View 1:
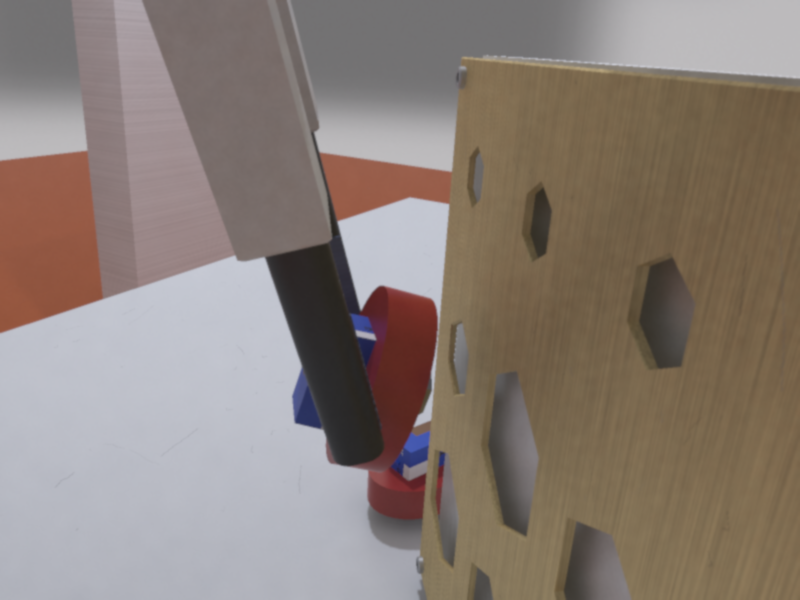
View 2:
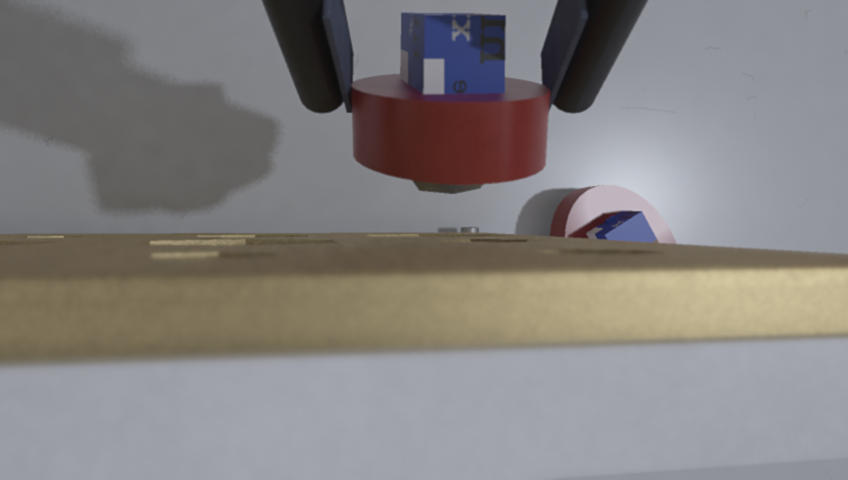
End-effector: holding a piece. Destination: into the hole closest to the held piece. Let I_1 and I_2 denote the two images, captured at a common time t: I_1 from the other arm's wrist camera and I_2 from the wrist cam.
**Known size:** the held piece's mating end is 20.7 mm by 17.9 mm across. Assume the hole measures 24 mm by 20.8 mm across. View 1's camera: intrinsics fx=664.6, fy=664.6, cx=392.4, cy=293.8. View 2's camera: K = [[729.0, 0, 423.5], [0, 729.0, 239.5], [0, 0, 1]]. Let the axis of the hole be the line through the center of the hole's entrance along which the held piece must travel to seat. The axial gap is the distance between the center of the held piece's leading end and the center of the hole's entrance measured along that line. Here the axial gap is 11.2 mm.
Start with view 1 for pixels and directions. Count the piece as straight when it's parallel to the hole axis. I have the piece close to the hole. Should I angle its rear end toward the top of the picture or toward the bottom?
Bottom

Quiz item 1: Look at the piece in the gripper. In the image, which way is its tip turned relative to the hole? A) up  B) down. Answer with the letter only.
B

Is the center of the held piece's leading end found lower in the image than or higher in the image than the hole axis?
Lower

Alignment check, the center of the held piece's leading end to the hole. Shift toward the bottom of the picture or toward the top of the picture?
Up

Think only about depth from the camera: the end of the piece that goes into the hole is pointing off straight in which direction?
Away from the camera

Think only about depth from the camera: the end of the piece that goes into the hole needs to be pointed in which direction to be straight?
Toward the camera

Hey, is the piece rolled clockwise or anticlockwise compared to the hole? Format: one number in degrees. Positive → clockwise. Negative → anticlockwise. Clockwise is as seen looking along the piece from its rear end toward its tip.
1

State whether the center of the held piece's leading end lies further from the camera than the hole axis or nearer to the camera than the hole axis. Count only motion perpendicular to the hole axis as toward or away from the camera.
Nearer

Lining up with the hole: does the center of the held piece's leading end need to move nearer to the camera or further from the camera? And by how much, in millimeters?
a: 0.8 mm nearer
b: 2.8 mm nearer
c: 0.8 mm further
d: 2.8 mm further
d
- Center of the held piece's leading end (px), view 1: x=422, y=390
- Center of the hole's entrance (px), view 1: x=457, y=358
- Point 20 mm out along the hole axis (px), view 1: x=390, y=359
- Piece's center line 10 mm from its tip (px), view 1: x=390, y=382
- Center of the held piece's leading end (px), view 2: x=446, y=185
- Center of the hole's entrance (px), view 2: x=485, y=240
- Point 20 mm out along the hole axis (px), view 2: x=486, y=139
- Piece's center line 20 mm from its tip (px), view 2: x=447, y=87
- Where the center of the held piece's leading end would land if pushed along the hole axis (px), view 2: x=446, y=239
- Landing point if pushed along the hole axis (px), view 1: x=460, y=389

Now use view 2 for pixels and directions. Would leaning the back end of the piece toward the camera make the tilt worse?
Yes

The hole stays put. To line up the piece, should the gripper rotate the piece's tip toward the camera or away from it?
Rotate the tip 16° toward the camera.
